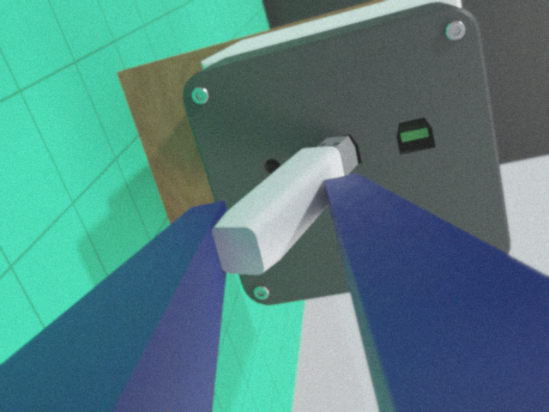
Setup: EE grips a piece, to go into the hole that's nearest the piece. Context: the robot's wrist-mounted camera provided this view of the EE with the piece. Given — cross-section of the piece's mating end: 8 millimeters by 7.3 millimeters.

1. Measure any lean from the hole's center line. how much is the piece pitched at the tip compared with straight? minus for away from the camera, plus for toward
+7°

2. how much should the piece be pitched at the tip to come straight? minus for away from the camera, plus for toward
-7°

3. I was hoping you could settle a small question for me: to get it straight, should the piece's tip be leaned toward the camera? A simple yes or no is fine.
No

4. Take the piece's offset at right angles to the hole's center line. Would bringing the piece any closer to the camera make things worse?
Yes

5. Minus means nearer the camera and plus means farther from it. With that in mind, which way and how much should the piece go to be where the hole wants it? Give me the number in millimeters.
+0.7 mm

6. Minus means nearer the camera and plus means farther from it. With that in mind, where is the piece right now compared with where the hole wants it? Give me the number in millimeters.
-0.7 mm

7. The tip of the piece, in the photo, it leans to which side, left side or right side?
right

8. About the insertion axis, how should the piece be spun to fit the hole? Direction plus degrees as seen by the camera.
CCW 3°

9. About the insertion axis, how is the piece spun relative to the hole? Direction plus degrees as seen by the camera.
CW 3°
